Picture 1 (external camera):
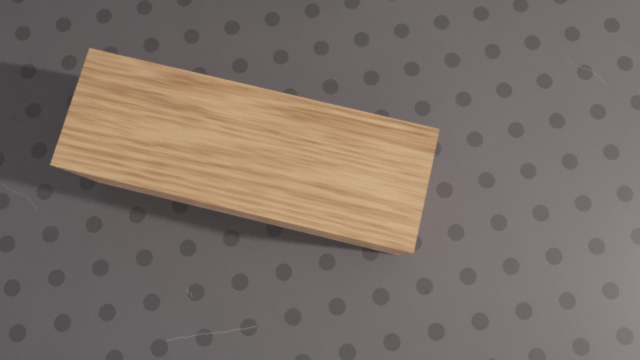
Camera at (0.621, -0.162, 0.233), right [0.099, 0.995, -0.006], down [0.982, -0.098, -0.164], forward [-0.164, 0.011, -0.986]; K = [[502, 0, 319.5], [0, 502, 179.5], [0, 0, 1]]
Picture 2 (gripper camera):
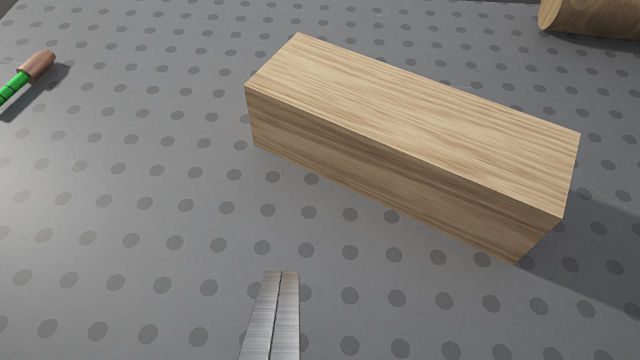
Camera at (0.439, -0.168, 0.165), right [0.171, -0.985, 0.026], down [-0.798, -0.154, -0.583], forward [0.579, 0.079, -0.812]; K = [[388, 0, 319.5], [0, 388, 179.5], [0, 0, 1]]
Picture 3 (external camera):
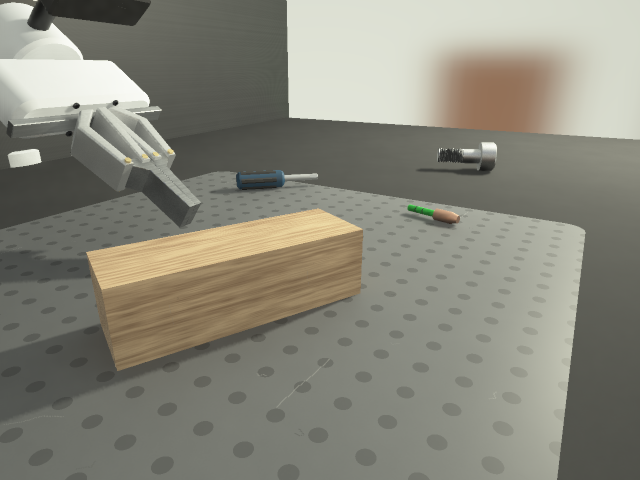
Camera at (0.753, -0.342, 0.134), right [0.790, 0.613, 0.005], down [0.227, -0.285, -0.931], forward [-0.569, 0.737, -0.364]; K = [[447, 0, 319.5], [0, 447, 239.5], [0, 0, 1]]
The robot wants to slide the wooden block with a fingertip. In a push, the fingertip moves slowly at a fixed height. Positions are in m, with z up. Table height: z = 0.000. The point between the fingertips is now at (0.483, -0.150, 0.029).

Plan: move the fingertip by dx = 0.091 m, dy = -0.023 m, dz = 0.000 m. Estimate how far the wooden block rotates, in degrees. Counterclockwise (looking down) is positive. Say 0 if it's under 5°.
-19

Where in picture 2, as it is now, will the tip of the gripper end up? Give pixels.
(371, 123)

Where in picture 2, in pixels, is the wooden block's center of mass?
(397, 140)

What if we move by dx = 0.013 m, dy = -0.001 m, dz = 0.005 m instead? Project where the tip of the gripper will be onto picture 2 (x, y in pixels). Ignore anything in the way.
(291, 258)

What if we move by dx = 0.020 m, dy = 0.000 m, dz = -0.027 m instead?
(295, 274)

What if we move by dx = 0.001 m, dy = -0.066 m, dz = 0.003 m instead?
(476, 328)
